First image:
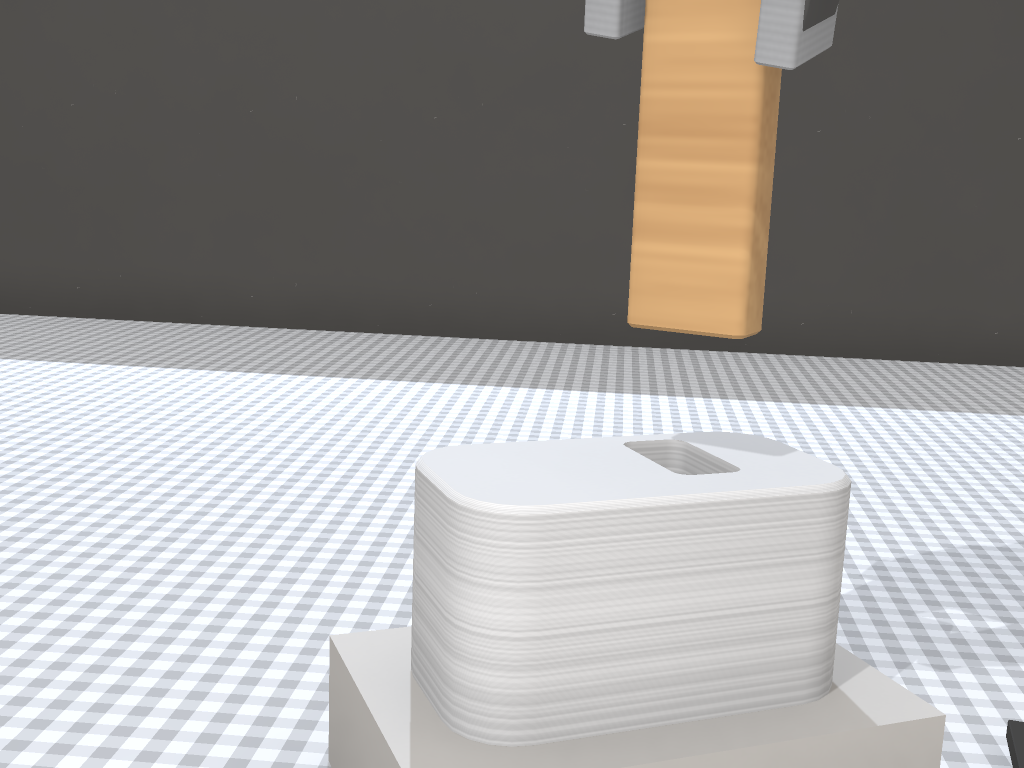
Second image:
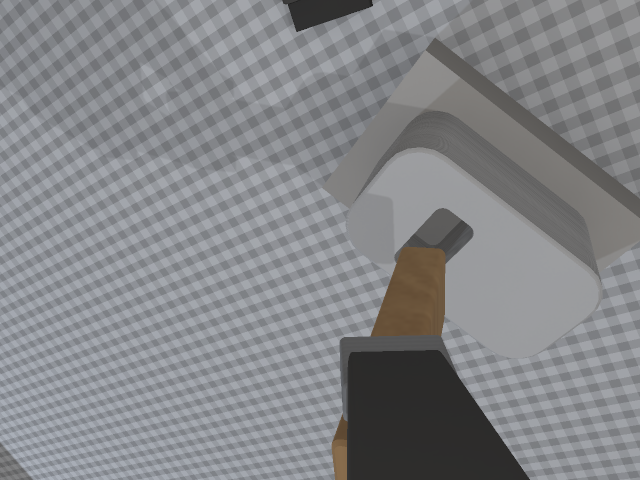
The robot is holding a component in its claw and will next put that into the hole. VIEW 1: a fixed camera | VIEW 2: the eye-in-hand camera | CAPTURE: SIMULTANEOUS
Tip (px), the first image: x=693, y=330
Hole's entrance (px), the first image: x=679, y=456
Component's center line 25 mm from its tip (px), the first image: x=702, y=196
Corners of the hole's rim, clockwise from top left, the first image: x=618, y=442, x=680, y=438, x=746, y=471, x=679, y=475
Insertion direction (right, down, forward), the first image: [-0.04, 0.98, 0.19]
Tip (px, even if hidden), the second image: x=423, y=284
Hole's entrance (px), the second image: x=432, y=246
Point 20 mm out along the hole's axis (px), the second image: x=424, y=278
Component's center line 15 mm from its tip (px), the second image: x=415, y=314
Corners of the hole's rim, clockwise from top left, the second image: x=441, y=204, x=478, y=232, x=424, y=284, x=390, y=259
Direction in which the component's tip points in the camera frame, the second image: [0.29, -0.46, 0.84]
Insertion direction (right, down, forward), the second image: [0.29, -0.46, 0.84]
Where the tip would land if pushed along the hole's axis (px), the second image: x=434, y=242
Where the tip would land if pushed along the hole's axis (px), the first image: x=684, y=457

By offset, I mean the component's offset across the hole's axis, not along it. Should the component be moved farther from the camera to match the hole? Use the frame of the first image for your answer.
Yes

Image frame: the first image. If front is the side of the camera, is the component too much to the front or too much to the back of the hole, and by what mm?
Too much to the front, 0.9 mm.

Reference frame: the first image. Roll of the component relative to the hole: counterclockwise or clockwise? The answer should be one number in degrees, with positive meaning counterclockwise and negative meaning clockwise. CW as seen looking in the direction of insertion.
39

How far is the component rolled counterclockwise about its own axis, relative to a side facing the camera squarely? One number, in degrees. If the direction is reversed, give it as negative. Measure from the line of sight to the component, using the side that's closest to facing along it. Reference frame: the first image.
-21
